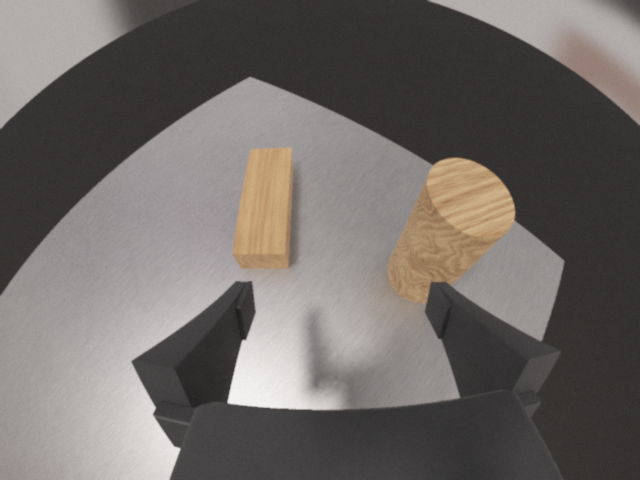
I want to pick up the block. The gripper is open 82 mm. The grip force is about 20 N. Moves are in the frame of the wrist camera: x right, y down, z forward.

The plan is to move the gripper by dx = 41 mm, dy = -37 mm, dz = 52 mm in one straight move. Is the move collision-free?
No

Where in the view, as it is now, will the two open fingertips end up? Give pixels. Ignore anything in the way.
(336, 223) and (454, 226)

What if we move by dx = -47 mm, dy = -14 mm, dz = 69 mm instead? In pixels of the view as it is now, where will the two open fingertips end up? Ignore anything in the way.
(213, 257) and (326, 259)

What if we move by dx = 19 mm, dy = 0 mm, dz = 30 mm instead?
(300, 287) and (438, 285)

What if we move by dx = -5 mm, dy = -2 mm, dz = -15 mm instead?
(235, 299) and (429, 300)

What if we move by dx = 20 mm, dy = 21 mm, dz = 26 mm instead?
(300, 325) and (439, 321)
